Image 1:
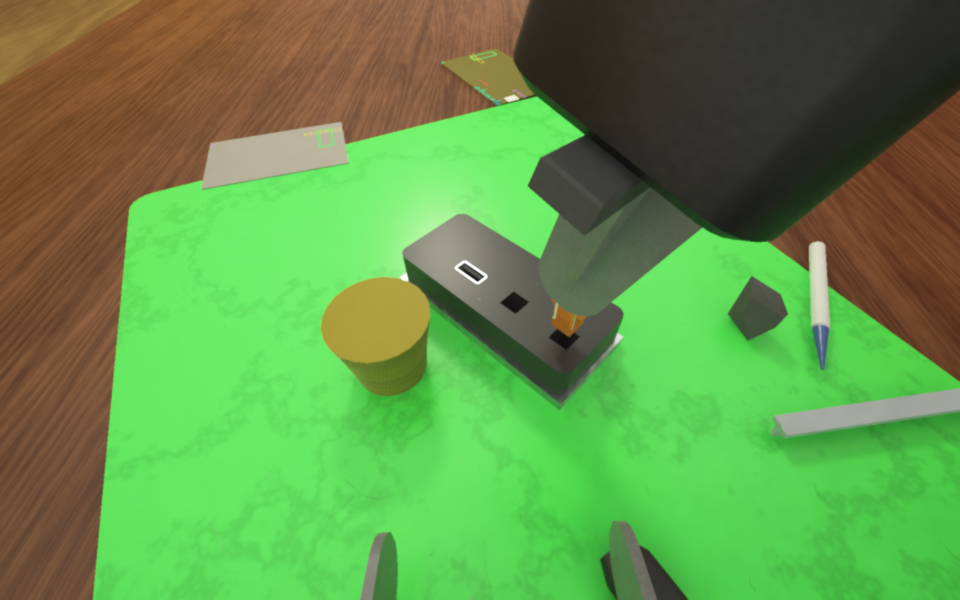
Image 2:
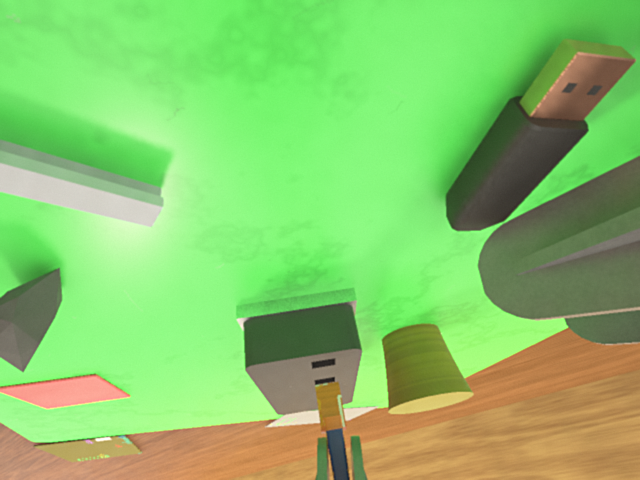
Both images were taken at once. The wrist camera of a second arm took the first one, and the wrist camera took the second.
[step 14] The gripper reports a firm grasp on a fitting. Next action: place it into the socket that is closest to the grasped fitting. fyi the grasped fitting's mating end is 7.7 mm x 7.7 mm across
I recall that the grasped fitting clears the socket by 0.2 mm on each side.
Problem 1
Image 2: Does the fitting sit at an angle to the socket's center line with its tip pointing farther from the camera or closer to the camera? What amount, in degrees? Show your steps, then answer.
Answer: If it were straight, the fitting would be seen about 77° from end-on
It's seen about 77° from end-on
Its tail end leans 77 - 77 = 0°
So: 0°
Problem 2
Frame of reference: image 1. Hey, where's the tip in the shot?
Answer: [566, 324]
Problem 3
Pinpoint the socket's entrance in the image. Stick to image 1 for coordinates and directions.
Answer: [564, 336]
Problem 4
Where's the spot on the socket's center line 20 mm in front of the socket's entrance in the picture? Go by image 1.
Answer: [572, 300]
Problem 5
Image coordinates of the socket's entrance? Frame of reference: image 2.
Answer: [323, 363]
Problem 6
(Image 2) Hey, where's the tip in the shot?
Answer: [327, 386]
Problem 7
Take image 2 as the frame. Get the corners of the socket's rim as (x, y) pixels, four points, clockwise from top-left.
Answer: [311, 362], [335, 358], [335, 365], [312, 368]
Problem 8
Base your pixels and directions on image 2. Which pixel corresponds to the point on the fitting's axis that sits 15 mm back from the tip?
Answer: [334, 437]
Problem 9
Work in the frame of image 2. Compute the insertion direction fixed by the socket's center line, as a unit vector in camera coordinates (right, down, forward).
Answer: [-0.15, -0.82, 0.56]
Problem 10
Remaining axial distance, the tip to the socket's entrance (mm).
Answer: 7.4 mm
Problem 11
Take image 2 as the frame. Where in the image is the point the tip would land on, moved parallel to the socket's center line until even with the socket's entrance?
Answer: [323, 363]
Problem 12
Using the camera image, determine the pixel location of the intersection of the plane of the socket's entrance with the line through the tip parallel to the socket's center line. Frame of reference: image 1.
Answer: [564, 336]
